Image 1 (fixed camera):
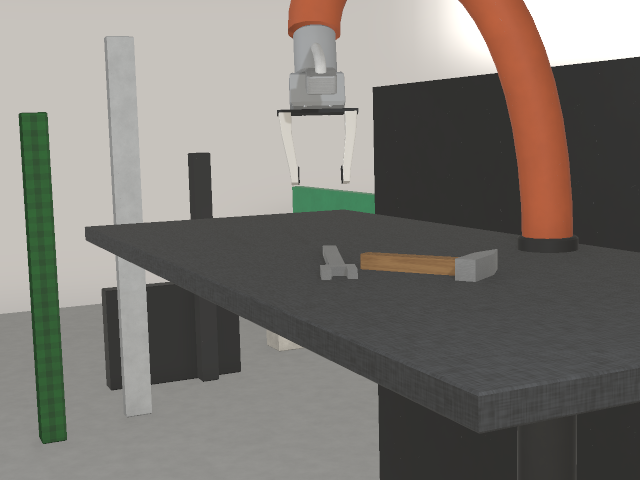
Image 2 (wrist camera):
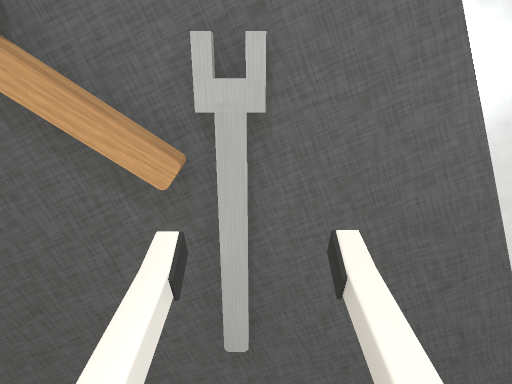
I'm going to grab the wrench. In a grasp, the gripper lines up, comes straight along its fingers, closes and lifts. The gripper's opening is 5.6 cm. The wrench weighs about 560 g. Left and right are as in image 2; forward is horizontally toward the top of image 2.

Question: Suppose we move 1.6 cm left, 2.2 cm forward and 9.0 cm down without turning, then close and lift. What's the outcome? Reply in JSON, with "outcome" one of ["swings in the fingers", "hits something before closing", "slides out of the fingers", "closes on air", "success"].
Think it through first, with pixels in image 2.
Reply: Open fingertips: (186, 139) and (276, 139)
Their height above the table: 2.7 cm
Way in: clear.
Between the pads: nothing. They close 1.3 cm short of it.
Answer: {"outcome": "closes on air"}

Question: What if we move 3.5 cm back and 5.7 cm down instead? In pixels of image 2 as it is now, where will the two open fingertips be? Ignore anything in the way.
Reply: (209, 246) and (304, 245)

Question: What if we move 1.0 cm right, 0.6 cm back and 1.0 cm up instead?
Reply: (210, 269) and (360, 268)

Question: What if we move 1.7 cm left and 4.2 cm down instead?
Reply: (168, 202) and (277, 201)

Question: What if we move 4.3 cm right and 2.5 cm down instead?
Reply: (290, 215) and (411, 214)

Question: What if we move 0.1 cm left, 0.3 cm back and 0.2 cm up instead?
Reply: (183, 251) and (326, 250)

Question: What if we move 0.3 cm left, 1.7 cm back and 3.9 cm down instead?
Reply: (197, 234) and (304, 233)

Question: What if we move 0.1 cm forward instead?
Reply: (185, 239) and (329, 238)
